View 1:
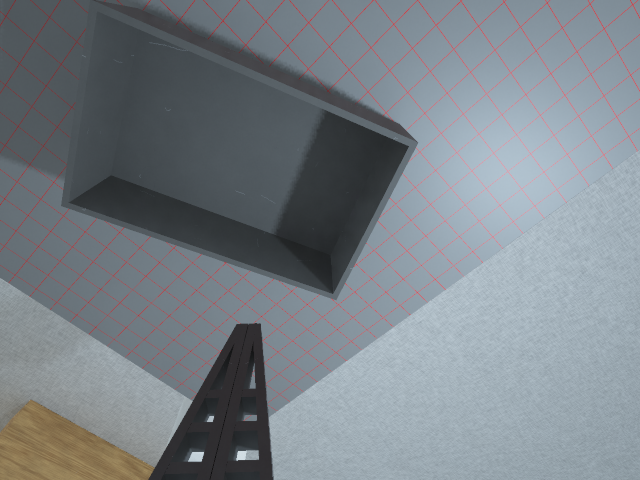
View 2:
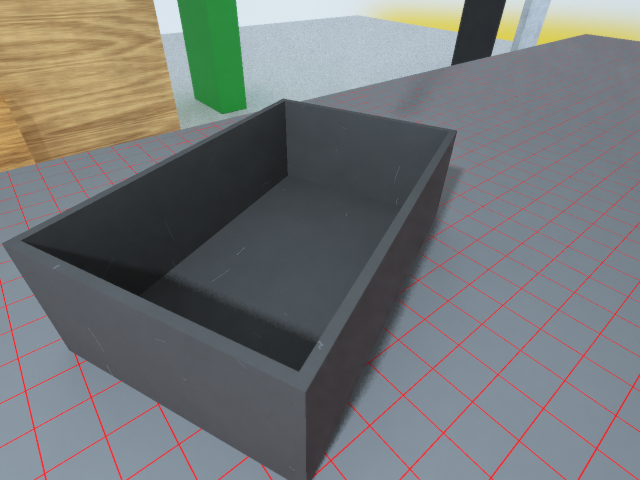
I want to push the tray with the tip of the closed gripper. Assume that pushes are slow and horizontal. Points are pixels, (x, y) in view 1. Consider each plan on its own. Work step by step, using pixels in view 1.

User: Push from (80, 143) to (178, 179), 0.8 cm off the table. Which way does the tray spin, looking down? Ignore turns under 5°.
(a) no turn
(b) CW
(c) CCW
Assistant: Center of mass: (244, 158)
Looking along the push, its line passes 3.8 cm right of the center of mass.
Pushing on the right turns it counterclockwise.
Answer: c

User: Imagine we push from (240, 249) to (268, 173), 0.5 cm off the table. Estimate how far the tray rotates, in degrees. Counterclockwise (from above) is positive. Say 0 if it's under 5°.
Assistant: Center of mass: (244, 158)
Looking along the push, its line passes 1.9 cm right of the center of mass.
Pushing on the right turns it counterclockwise.
Answer: 21

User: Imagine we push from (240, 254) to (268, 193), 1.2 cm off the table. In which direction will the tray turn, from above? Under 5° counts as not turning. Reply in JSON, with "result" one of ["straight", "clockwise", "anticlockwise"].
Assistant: Center of mass: (244, 158)
Looking along the push, its line passes 2.6 cm right of the center of mass.
Pushing on the right turns it counterclockwise.
Answer: {"result": "anticlockwise"}
